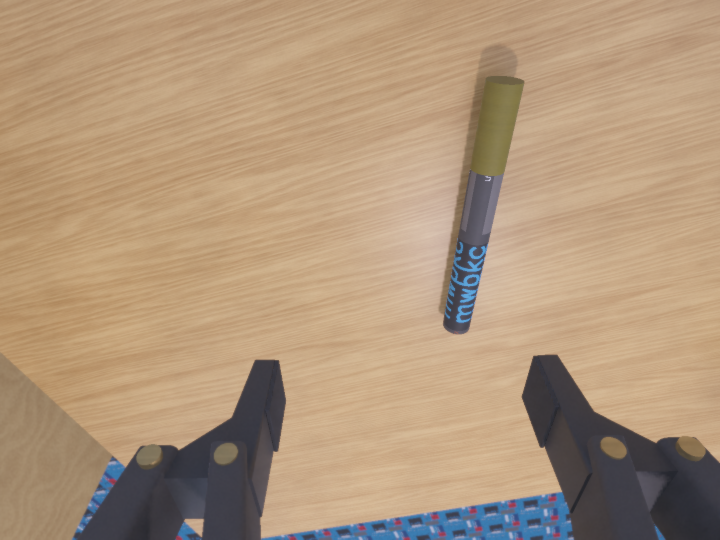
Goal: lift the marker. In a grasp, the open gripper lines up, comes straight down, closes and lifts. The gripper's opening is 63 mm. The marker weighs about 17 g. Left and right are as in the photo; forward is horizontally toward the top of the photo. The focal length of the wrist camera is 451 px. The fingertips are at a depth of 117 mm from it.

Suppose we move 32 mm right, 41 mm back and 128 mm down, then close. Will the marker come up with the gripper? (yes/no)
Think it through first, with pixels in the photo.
Open fingertips: [381, 247] and [498, 245]
Their height above the table: 4 mm
Way in: clear.
The fingers overlap it by 12 mm from their tips.
Width at the pads: 19 mm
Once gripped, the pads press on it head-on.
Weight: about 17 g
Center of mass: [476, 223], 16 mm horizontally from the middle of where it's gripped
The pads can hold that.
Answer: yes

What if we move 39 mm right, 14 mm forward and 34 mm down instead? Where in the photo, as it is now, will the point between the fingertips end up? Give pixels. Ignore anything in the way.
[527, 258]

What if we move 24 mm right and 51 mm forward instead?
[544, 200]

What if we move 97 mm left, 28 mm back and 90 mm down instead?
[171, 267]

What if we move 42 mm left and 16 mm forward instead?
[233, 333]

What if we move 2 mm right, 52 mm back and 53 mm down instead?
[390, 365]

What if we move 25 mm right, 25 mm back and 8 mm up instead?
[492, 460]

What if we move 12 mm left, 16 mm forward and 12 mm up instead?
[357, 371]

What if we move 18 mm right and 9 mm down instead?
[467, 354]
